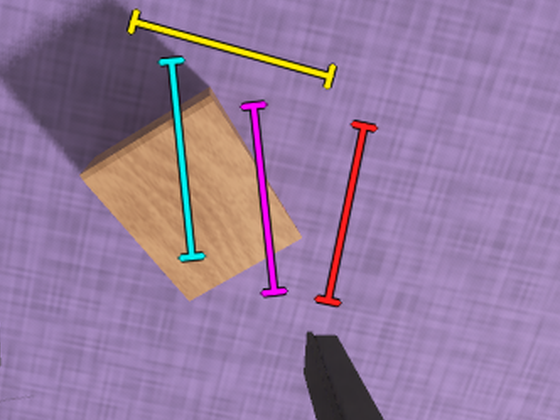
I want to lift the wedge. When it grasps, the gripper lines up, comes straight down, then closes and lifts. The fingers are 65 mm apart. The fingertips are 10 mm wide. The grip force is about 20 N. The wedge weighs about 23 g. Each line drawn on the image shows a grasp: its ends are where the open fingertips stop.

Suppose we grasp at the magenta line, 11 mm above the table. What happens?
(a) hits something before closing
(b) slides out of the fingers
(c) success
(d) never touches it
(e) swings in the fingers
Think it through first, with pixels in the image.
Open fingertips: [253, 105] and [274, 292]
Way in: clear.
The fingers overlap it by 6 mm from their tips.
They meet a corner or a slope.
That's too steep for friction to hold.
Answer: b
